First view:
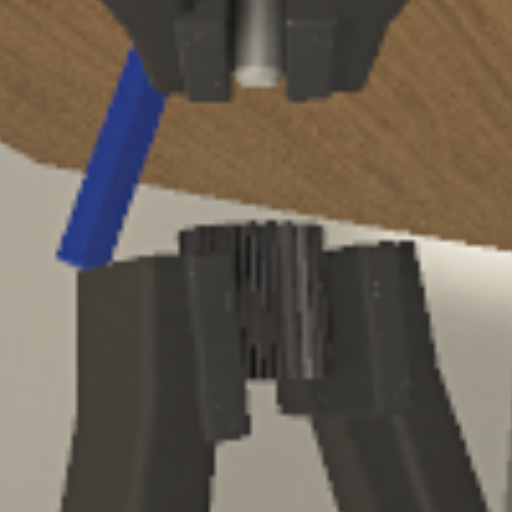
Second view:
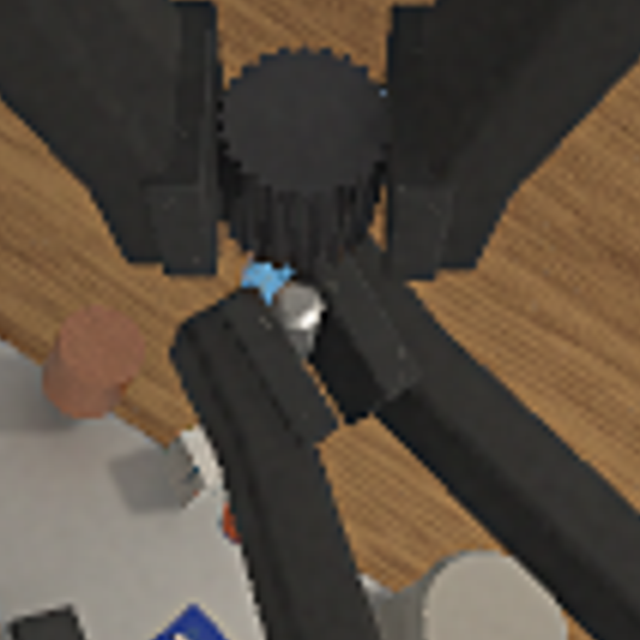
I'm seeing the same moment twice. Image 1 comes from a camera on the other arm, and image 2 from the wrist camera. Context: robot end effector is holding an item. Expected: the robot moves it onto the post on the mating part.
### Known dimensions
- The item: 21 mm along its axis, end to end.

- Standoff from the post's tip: 19.8 mm
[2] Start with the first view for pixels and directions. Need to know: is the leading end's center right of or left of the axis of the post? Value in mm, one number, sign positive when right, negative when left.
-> -1.1
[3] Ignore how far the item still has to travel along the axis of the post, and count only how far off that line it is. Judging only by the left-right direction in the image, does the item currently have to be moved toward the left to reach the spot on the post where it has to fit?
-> No
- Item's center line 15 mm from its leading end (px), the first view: (255, 337)
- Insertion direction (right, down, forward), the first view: [-0.01, -0.97, 0.25]
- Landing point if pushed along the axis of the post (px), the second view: (283, 265)
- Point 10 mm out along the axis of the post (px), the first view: (258, 153)
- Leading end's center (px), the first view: (250, 230)
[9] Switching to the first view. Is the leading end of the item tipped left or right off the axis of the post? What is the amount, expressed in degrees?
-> 2.2 deg left
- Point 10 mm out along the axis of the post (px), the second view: (304, 272)
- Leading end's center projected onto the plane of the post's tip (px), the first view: (250, 94)
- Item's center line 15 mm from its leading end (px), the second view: (303, 143)
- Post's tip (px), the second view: (297, 301)
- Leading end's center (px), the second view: (296, 202)
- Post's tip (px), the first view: (258, 83)
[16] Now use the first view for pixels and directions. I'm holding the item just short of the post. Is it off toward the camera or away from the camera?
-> It's off away from the camera.
